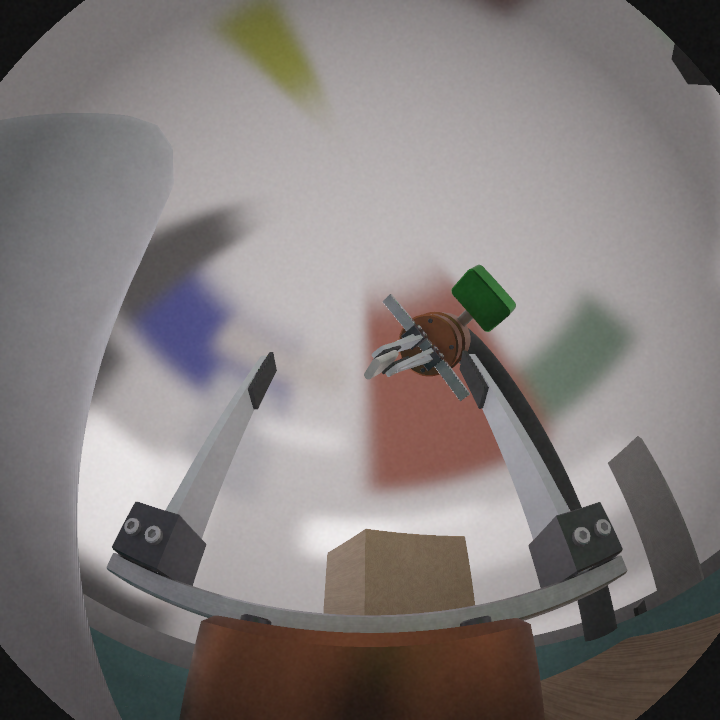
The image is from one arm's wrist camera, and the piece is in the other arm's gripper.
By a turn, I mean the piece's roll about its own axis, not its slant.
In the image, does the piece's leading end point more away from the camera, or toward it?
toward
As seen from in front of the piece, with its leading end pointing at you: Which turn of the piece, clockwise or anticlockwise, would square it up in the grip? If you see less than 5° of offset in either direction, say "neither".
clockwise
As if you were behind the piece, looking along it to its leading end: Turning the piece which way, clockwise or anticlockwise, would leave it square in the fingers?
anticlockwise
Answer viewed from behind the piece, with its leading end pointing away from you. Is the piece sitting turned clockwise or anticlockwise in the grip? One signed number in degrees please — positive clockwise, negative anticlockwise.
+16
